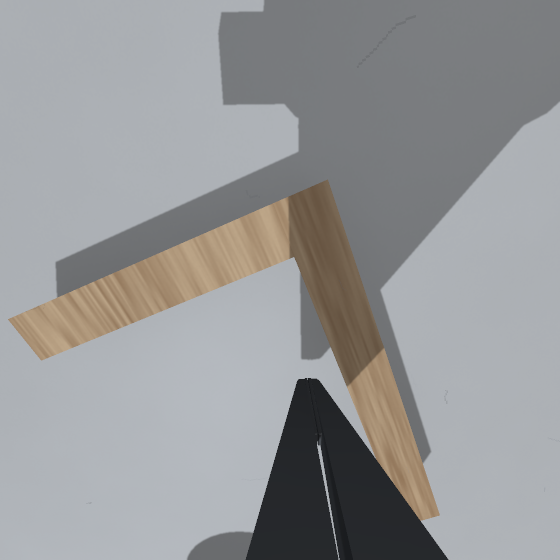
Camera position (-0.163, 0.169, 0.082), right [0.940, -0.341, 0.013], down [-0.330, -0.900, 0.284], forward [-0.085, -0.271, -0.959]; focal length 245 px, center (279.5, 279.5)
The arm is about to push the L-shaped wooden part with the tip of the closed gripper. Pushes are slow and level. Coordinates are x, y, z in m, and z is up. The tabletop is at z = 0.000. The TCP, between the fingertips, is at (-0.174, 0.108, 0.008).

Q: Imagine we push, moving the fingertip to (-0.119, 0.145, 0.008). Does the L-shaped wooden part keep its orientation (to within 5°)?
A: No.

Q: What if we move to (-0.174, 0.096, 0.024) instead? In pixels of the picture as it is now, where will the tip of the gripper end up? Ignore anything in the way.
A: (325, 447)

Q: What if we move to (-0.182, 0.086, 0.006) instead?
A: (305, 428)
